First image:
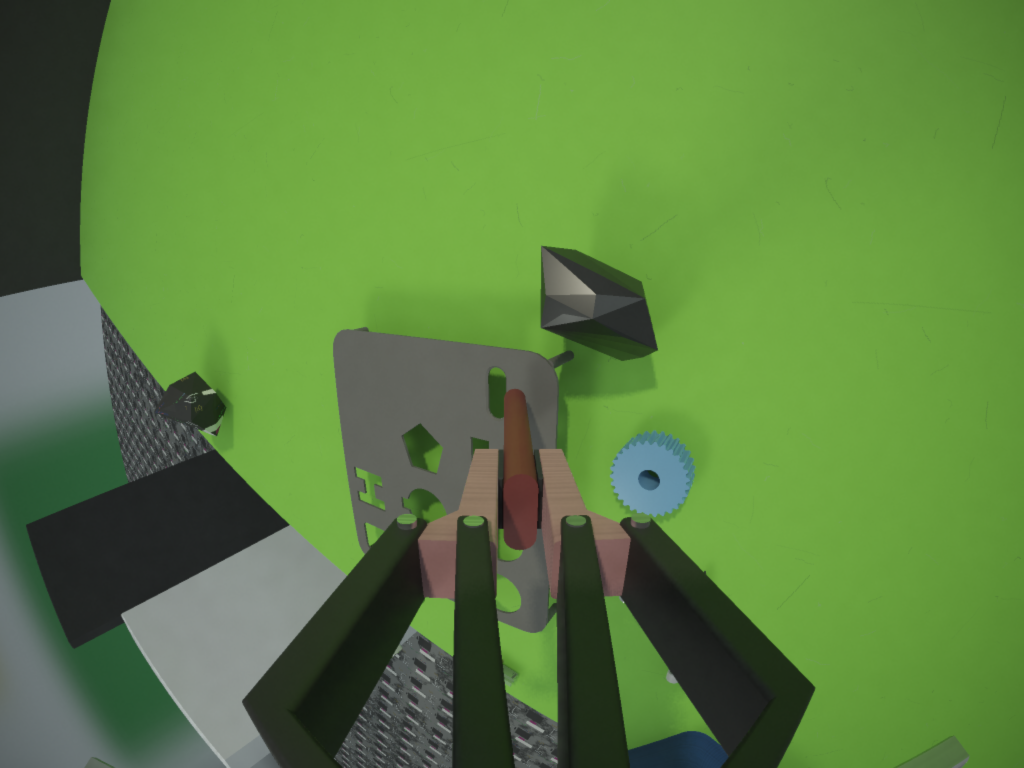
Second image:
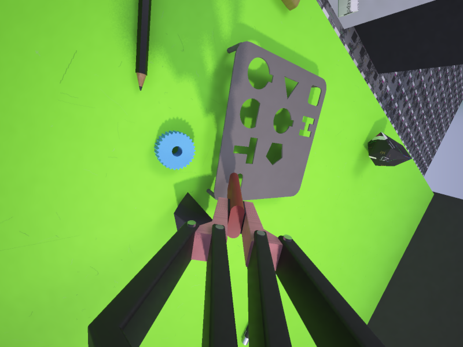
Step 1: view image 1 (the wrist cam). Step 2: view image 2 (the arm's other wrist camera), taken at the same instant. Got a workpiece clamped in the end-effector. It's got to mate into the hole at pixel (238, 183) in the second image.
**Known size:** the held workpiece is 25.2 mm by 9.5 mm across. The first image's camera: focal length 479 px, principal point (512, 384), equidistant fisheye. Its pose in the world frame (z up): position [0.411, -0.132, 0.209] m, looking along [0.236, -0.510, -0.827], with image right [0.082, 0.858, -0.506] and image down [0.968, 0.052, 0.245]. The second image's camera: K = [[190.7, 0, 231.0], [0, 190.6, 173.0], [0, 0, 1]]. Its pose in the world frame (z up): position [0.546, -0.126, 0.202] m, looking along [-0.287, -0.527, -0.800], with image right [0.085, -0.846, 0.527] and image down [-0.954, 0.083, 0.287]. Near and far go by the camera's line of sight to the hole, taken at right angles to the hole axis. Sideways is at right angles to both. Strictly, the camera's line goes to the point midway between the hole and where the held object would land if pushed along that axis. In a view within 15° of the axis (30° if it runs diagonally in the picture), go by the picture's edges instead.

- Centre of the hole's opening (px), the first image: (496, 394)
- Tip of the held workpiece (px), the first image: (514, 415)
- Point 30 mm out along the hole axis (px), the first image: (458, 412)
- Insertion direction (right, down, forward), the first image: [0.51, -0.24, 0.83]
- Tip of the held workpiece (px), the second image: (232, 183)
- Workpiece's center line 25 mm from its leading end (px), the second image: (233, 191)
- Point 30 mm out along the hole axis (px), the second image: (254, 193)
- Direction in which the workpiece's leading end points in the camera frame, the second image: [-0.01, -0.26, 0.96]
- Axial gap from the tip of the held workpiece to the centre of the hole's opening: 10.8 mm
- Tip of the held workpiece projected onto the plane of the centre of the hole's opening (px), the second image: (227, 180)
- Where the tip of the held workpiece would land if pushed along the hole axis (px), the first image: (526, 408)

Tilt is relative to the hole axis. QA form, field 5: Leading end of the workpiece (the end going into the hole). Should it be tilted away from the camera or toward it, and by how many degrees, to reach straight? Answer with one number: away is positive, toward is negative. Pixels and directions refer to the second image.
-28°

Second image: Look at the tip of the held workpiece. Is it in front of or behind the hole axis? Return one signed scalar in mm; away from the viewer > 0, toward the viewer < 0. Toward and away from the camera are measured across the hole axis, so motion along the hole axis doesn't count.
-16.8

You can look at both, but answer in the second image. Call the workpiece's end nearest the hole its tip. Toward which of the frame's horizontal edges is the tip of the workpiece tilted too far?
Toward the top edge

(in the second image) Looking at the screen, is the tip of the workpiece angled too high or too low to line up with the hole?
Too high

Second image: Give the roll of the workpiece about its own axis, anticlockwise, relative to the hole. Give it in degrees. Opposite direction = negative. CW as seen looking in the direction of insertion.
0

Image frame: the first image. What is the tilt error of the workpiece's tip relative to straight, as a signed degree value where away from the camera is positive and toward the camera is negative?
+27°

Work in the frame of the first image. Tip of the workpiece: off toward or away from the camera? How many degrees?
Away, 27°
